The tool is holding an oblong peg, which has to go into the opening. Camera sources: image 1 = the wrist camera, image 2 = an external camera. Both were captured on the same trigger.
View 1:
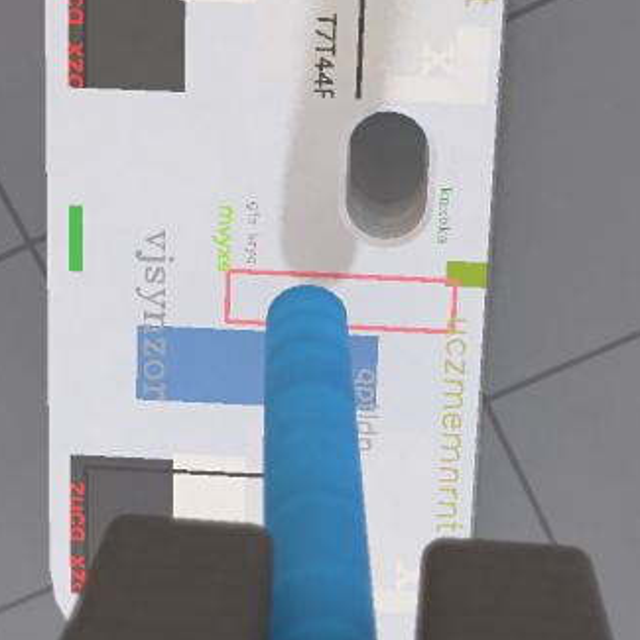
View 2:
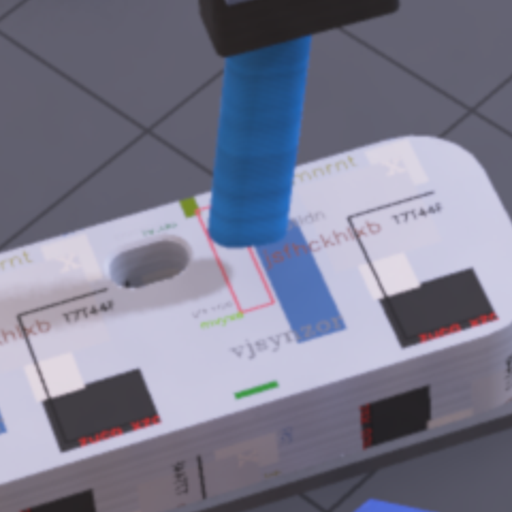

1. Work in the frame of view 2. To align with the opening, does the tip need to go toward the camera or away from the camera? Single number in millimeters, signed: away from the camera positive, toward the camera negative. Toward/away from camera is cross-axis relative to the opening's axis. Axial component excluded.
3.5
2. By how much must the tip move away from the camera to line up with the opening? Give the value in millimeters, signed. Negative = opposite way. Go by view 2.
3.5
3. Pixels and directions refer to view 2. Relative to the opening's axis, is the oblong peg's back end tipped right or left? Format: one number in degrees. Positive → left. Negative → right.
-10
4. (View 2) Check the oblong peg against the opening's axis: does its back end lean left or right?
right
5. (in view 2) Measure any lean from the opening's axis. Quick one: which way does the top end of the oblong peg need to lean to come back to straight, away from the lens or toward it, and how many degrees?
Toward the lens, 7°
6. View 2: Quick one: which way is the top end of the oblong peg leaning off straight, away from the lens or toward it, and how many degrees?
Away from the lens, 7°
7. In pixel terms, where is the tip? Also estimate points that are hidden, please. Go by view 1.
(305, 340)
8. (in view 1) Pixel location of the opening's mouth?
(387, 177)
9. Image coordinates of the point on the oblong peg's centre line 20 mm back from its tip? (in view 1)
(310, 467)
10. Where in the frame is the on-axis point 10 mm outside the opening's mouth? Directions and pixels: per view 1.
(386, 201)
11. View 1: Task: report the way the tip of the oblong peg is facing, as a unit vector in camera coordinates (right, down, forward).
[-0.02, -0.42, 0.91]
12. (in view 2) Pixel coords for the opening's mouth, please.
(148, 261)
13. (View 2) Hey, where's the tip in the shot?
(247, 232)
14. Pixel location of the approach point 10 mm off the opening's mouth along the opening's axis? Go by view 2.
(142, 215)
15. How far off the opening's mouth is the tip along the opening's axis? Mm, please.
7.5 mm
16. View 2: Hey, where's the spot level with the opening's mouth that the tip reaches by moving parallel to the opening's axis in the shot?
(250, 266)
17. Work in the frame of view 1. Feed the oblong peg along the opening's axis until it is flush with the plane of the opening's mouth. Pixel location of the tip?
(309, 315)
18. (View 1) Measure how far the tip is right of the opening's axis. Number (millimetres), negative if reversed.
-7.0
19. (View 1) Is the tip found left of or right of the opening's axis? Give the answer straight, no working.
left
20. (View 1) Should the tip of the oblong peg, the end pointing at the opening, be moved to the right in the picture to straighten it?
Yes
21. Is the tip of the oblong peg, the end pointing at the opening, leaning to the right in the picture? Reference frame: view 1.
No
